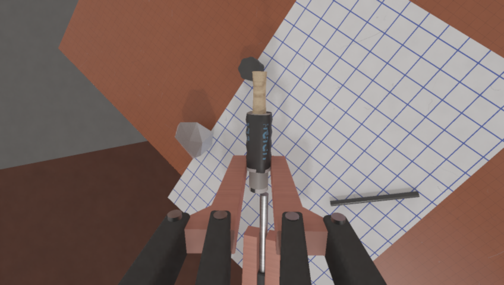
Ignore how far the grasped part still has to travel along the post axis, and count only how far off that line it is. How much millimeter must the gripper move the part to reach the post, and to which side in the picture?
3.3 mm to the right

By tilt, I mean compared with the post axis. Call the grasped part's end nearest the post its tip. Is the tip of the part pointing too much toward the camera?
No

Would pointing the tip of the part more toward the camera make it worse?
No
